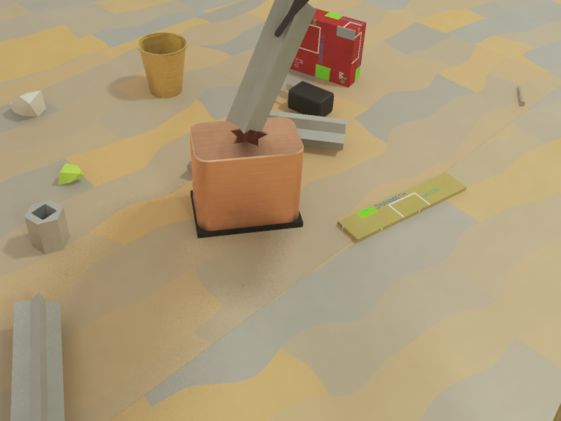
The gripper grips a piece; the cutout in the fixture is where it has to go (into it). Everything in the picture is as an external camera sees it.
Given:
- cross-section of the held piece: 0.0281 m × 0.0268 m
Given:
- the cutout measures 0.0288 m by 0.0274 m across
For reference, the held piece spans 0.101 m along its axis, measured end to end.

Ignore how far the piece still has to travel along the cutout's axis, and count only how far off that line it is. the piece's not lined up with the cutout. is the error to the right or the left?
to the left
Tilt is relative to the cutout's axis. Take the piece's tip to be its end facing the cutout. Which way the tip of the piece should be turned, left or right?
It should be turned to the right.
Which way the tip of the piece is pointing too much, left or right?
It points too much to the left.
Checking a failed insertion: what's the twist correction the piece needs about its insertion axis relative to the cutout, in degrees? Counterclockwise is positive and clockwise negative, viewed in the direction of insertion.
26.7°
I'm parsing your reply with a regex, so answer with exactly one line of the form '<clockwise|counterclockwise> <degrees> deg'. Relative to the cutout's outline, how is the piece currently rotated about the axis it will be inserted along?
clockwise 26.7 deg
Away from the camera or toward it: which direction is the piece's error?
Away from the camera.
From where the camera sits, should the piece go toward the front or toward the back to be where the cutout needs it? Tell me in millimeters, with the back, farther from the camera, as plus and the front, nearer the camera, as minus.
-5.7 mm
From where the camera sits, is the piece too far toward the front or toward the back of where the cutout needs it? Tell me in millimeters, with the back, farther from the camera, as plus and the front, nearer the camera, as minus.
+5.7 mm
